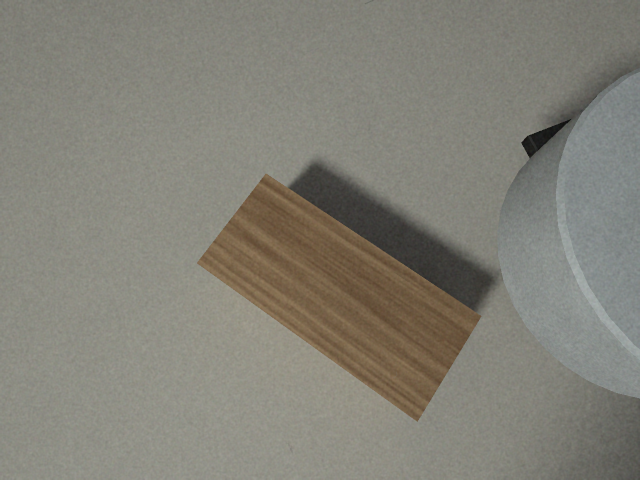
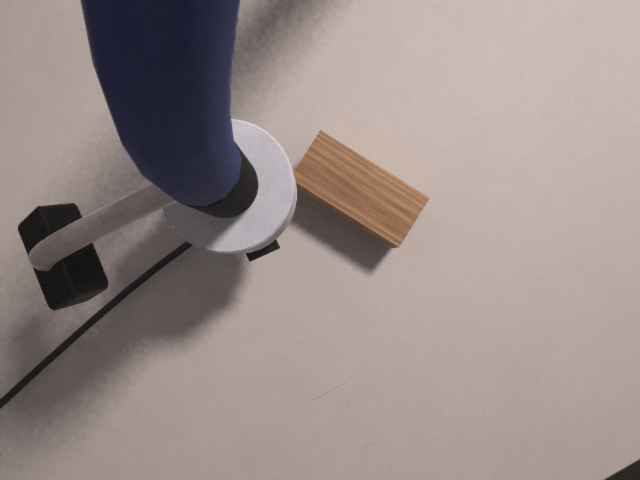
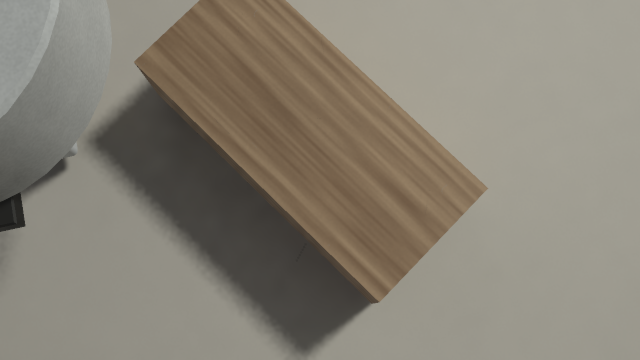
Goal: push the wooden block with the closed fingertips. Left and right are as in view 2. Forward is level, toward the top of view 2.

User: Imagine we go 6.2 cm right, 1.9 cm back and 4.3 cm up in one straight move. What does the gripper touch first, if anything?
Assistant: Nothing
